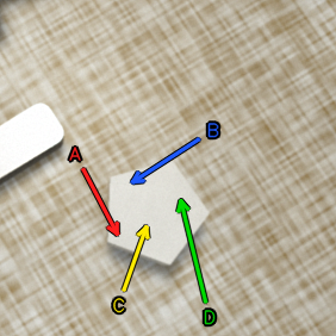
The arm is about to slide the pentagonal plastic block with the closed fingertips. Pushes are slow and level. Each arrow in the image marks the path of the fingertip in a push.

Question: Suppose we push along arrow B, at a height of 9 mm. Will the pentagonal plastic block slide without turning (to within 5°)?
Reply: No
